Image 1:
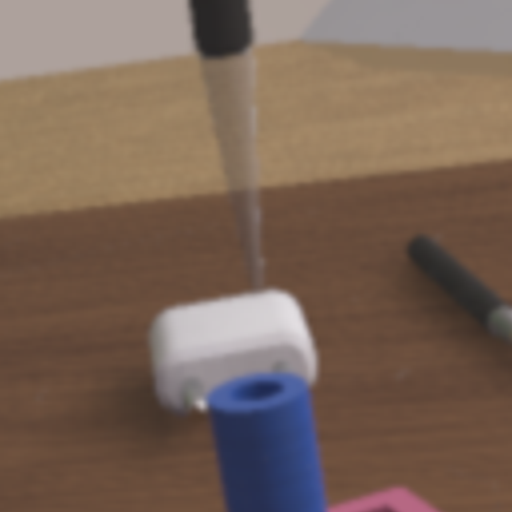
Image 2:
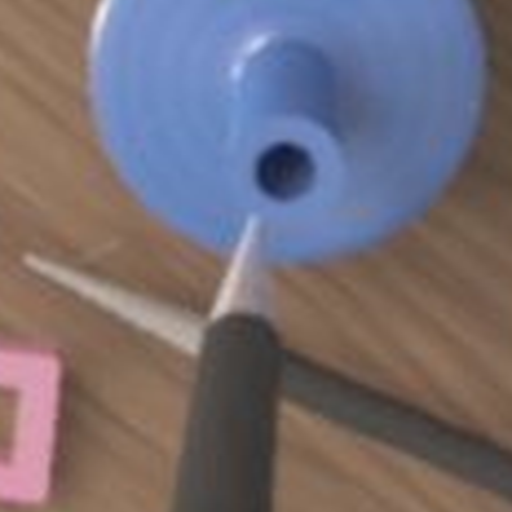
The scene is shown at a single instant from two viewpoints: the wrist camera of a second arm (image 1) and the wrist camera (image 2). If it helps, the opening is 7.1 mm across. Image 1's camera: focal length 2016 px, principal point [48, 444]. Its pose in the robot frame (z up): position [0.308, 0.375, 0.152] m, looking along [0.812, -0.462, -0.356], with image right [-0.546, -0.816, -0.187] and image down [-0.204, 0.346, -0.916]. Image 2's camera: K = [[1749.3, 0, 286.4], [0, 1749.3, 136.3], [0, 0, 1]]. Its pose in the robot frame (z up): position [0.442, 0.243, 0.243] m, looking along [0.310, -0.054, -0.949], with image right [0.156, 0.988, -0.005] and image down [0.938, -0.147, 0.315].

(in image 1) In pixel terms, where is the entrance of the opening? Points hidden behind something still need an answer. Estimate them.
[256, 391]

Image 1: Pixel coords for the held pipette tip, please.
[257, 295]

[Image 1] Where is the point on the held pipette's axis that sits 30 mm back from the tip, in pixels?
[226, 64]

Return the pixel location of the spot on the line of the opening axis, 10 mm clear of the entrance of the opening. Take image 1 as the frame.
[244, 318]

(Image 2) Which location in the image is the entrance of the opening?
[285, 172]

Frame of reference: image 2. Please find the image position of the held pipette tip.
[256, 221]

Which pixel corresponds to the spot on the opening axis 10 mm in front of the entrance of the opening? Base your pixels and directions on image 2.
[284, 204]

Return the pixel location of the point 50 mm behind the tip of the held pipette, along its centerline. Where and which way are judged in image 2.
[229, 443]

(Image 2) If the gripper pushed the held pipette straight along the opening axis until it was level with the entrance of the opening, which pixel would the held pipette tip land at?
[259, 181]

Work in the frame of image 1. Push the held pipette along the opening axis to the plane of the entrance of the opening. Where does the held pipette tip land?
[271, 382]

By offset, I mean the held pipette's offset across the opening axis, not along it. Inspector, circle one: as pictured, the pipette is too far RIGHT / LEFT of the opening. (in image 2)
Left

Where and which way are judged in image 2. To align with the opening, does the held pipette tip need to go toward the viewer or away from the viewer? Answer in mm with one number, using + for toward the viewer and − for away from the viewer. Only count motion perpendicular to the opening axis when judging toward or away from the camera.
+1

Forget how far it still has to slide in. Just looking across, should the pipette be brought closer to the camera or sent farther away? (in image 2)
closer

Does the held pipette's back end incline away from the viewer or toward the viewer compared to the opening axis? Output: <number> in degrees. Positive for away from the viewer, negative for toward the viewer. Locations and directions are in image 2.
-1
